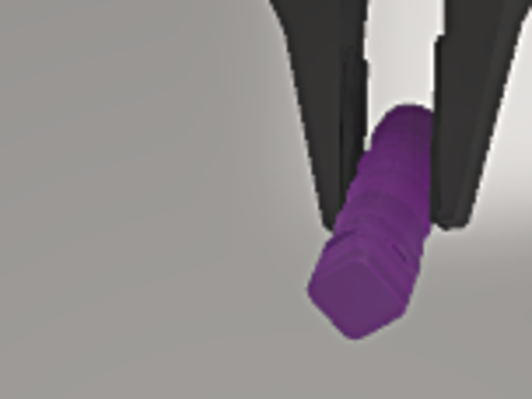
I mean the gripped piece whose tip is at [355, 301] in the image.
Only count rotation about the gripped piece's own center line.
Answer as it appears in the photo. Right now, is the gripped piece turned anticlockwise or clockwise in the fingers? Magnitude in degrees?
anticlockwise, 26°
